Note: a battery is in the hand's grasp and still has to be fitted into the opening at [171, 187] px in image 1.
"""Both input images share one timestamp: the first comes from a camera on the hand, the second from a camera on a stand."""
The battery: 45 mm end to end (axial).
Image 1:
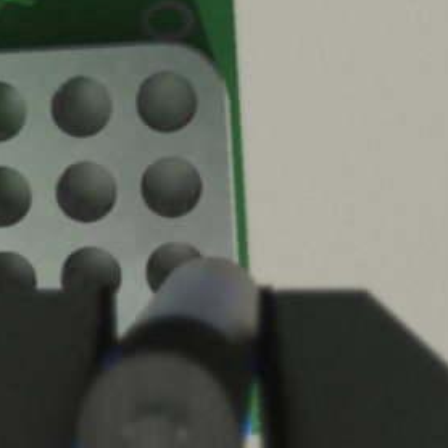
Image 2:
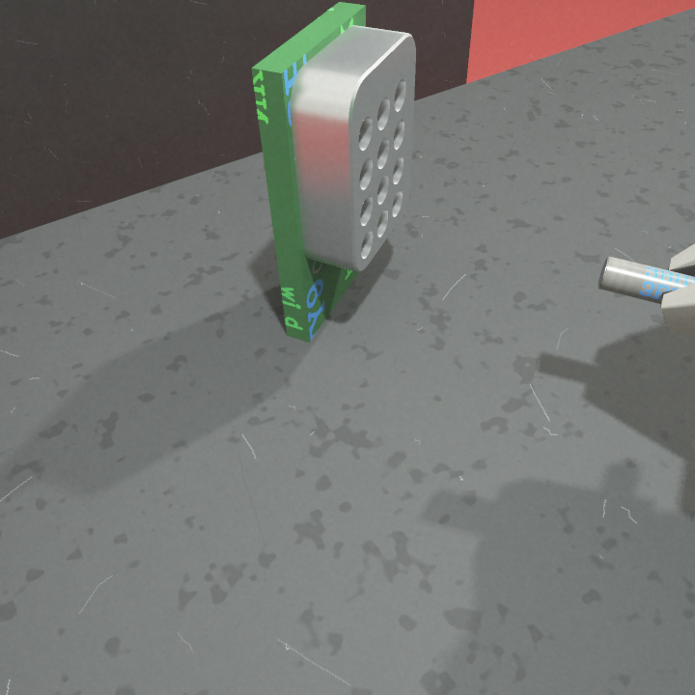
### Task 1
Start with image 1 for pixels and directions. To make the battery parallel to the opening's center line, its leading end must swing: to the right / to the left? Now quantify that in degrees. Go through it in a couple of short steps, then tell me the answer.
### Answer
Leading end at (211, 308)
30 mm back along its center line: (180, 379)
If it were straight, that would be at (220, 407)
The difference has a component of 39.5 px to the left
At about 13.92 px/mm, that's 39.5 / 13.92 = 2.8 mm
Its back end leans asin(2.8 / 30) = 5° that way, so its leading end points to the right
Final answer: left, 5°
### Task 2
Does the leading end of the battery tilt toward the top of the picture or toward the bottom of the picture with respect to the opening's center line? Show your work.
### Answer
Leading end at (211, 308)
30 mm back along its center line: (180, 379)
If it were straight, that would be at (220, 407)
The difference has a component of 27.3 px toward the top of the picture
At about 13.89 px/mm, that's 27.3 / 13.89 = 2.0 mm
Its back end leans asin(2.0 / 30) = 4° that way, so its leading end points toward the bottom of the picture
Final answer: down
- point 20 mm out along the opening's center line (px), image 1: (169, 202)
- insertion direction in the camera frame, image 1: [0.00, -0.01, 1.00]
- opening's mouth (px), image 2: (366, 210)
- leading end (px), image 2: (602, 272)
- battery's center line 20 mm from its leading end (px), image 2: (668, 288)
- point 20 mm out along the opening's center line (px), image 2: (418, 223)
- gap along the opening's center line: 83.9 mm
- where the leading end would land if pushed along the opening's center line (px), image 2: (360, 213)
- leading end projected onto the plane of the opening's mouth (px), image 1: (201, 196)
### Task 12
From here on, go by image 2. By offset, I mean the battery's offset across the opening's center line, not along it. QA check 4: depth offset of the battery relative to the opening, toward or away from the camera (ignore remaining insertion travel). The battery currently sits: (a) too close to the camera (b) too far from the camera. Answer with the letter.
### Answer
a
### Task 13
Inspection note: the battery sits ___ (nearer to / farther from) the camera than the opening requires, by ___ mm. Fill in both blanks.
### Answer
Nearer to, 5.3 mm
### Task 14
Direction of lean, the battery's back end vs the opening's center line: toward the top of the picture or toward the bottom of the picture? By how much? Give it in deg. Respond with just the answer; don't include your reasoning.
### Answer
0°
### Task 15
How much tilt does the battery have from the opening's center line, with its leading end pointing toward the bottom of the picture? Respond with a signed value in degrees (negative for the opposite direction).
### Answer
0
